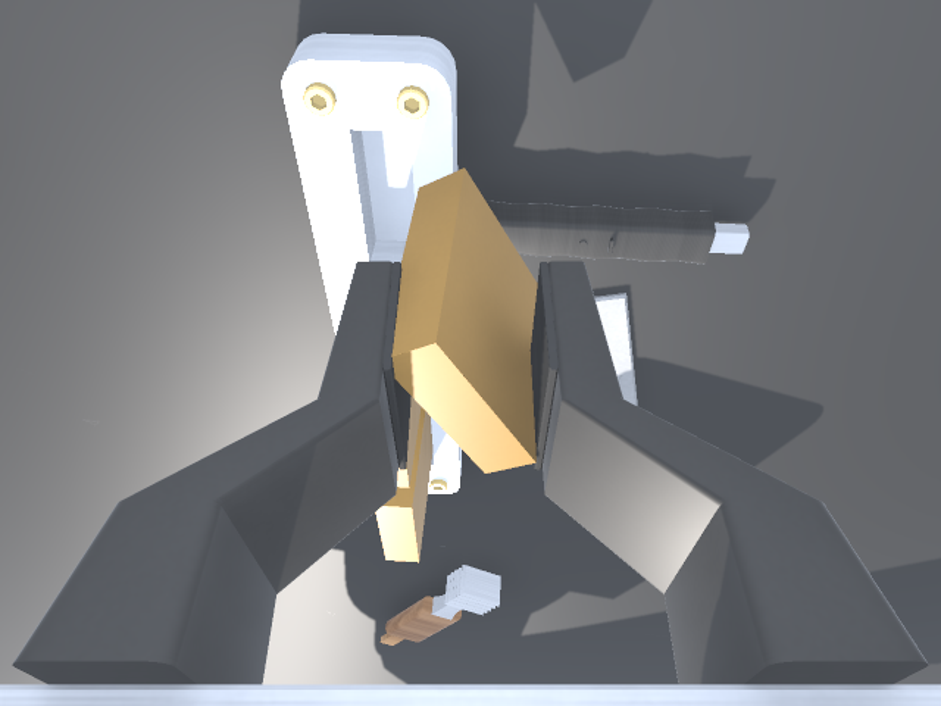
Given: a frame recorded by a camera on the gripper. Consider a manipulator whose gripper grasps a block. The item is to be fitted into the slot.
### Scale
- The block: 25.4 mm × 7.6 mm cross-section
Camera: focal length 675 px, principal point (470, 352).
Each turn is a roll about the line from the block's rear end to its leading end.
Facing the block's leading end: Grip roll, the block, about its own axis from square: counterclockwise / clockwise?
clockwise
